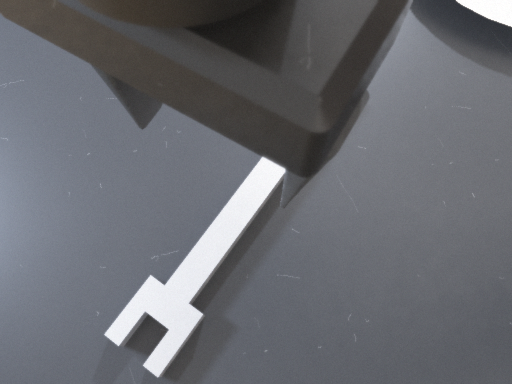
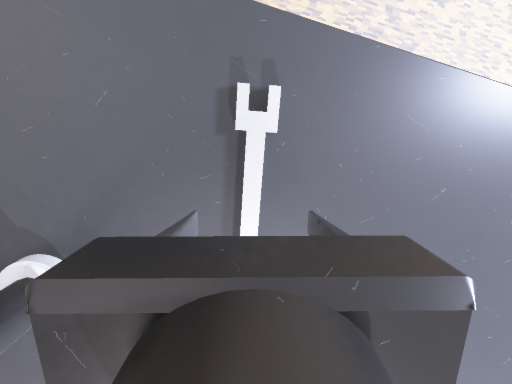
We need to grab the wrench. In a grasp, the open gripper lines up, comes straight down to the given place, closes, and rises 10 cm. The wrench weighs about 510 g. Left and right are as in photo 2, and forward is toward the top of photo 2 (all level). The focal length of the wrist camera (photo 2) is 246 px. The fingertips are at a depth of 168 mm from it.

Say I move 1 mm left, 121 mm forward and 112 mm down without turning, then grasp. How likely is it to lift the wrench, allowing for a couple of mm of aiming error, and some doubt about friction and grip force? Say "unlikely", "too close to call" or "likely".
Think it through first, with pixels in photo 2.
Open fingertips: [215, 71] and [288, 71]
Their height above the table: 7 mm
Way in: clear.
Between the pads: nothing. They close 3 mm to the side of it.
Answer: unlikely

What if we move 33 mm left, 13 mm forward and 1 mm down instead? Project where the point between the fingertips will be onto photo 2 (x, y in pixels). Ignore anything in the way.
[203, 203]

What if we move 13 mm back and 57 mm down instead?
[252, 213]

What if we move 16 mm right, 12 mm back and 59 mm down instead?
[270, 212]

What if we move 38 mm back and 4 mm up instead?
[253, 275]
